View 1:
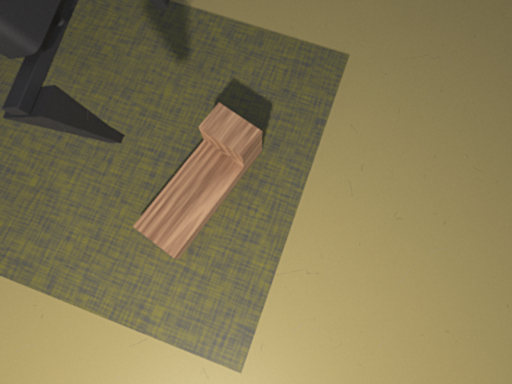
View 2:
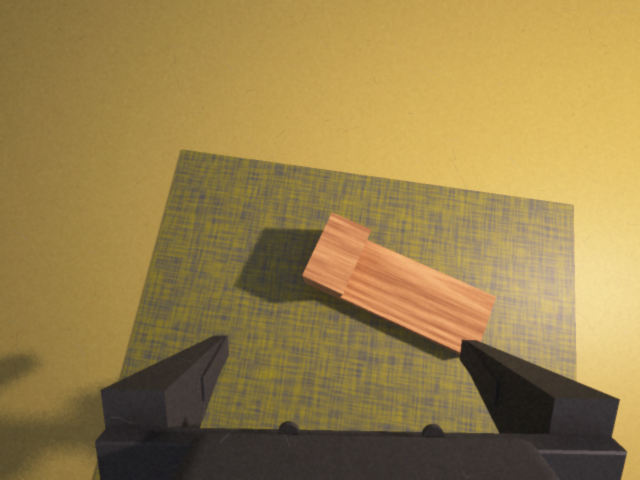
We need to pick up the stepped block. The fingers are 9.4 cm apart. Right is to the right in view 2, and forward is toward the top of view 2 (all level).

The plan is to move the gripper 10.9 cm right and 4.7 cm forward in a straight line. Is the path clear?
Yes
